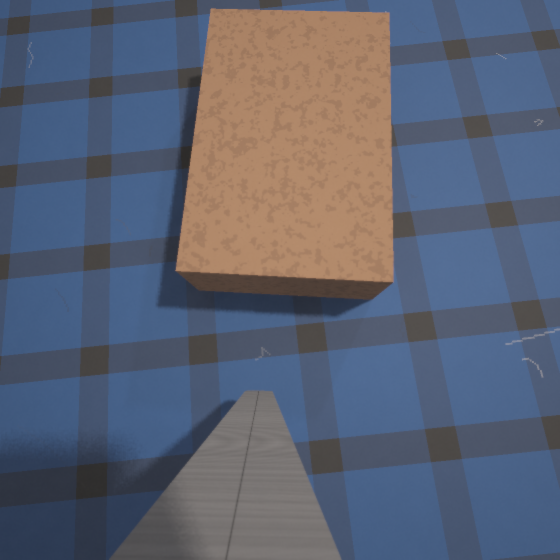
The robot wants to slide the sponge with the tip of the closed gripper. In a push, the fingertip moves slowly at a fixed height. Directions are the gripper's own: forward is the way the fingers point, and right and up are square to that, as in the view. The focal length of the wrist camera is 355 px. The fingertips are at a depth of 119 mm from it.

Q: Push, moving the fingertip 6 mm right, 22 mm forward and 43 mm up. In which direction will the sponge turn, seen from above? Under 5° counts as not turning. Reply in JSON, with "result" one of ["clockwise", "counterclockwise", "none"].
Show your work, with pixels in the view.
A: The push goes from (259, 397) to (278, 257).
In the view, it goes mostly up.
The center of mass is at (291, 154).
The push's line passes through the center of mass.
Pushing up, through the center of mass, slides it with almost no turn.
Answer: {"result": "none"}

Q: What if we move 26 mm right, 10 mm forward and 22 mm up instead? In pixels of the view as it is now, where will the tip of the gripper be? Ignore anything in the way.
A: (334, 324)

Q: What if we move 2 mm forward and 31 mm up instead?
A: (258, 306)
